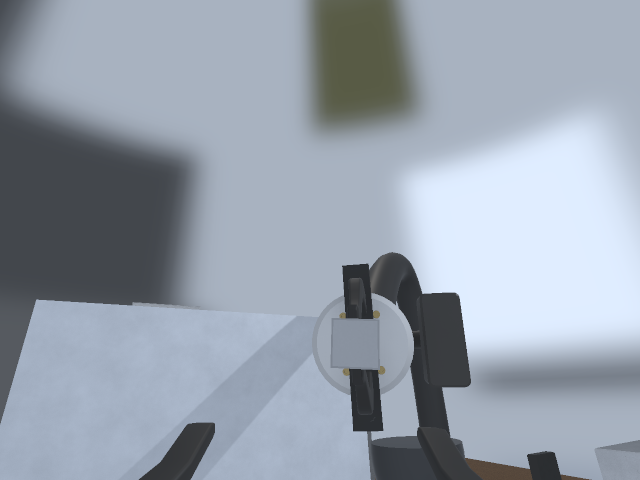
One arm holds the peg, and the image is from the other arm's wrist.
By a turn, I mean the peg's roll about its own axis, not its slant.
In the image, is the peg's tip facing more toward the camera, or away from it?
toward
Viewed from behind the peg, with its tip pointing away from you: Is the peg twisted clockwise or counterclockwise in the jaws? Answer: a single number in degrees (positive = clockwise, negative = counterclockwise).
-4.7
